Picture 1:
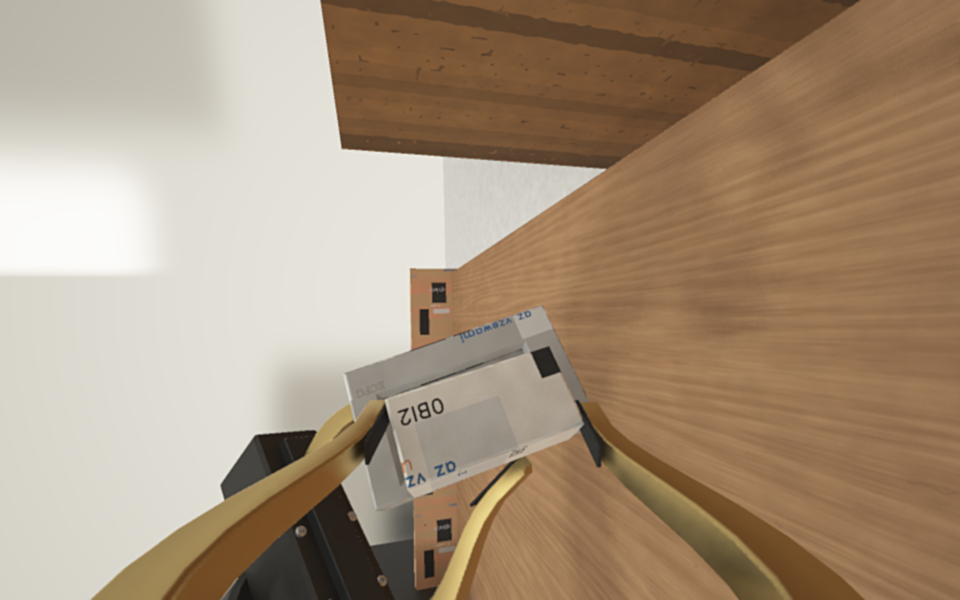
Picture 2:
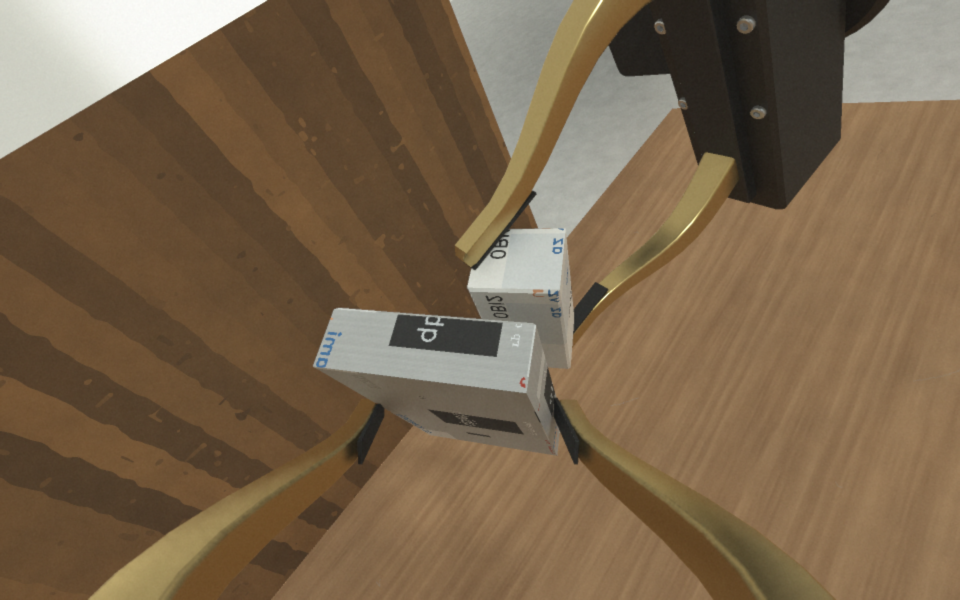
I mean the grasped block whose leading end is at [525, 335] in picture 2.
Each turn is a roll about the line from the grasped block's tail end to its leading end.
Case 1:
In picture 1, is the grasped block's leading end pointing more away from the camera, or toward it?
Away
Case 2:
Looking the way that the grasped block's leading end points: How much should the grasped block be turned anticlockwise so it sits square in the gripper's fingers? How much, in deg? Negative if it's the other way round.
-21
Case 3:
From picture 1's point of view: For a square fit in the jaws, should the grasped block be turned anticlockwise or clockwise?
Clockwise
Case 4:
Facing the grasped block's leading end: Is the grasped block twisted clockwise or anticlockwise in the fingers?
Clockwise
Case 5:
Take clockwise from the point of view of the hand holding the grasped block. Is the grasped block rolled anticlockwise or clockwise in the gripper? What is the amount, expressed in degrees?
21 deg anticlockwise
